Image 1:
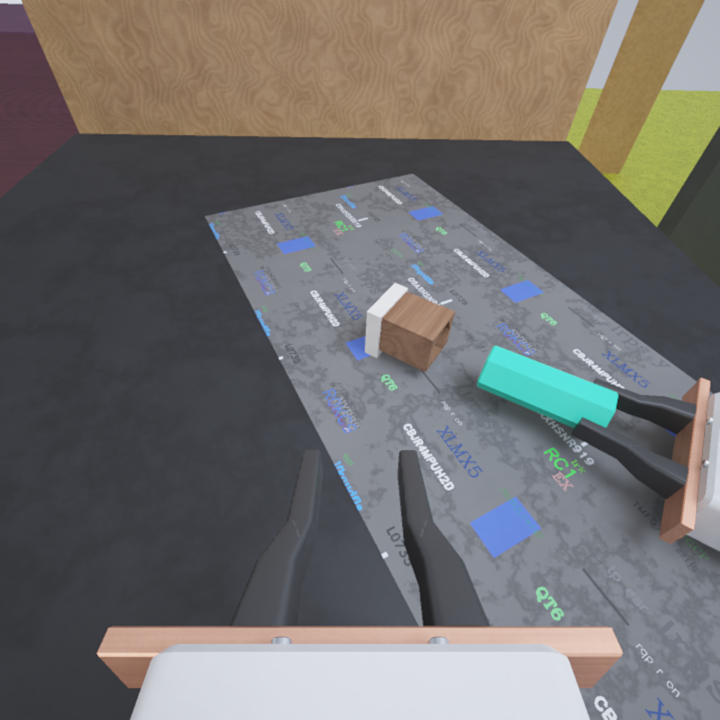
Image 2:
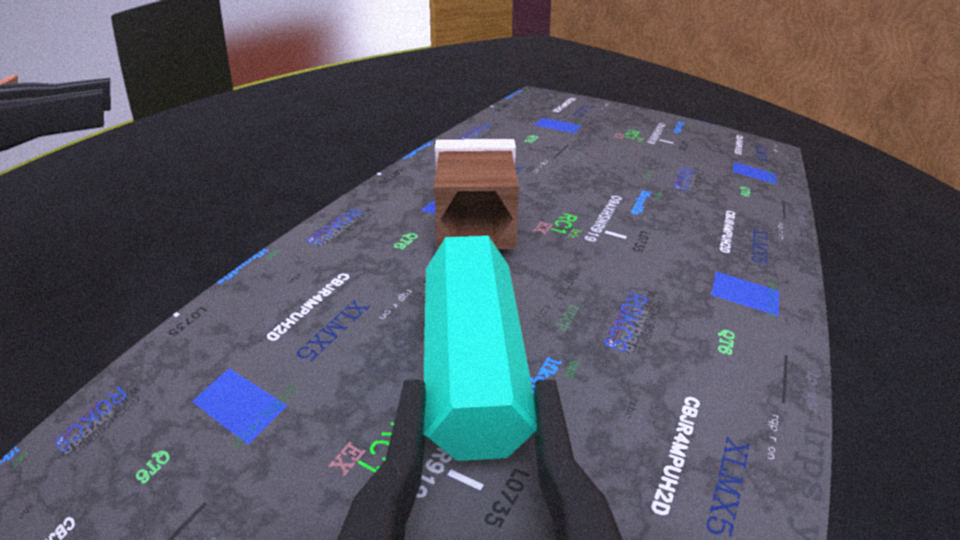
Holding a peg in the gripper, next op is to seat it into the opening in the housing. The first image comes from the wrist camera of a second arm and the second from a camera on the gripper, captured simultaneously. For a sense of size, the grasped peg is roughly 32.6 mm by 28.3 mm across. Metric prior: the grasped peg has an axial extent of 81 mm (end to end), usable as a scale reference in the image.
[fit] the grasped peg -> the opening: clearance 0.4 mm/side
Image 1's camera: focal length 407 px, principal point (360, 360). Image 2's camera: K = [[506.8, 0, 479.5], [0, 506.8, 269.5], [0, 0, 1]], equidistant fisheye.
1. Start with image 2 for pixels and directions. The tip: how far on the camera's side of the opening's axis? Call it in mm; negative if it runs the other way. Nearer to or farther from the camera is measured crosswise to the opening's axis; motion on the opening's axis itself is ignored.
0
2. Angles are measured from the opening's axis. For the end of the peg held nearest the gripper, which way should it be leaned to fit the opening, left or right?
left
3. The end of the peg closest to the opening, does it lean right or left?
It leans left.
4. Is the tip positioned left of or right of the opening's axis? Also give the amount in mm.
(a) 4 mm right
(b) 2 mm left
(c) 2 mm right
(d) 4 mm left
d
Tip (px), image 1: (484, 366)
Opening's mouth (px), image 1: (440, 341)
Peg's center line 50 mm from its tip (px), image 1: (557, 395)
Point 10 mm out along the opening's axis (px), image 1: (452, 347)
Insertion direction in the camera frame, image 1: [-0.84, -0.42, 0.35]
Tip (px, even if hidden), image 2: (467, 265)
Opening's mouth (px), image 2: (476, 219)
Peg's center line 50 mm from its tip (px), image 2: (475, 356)
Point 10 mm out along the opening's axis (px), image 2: (476, 230)
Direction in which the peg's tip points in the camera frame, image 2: [-0.07, -0.59, 0.80]
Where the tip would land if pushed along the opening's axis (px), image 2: (467, 218)
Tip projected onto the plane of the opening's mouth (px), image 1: (438, 345)
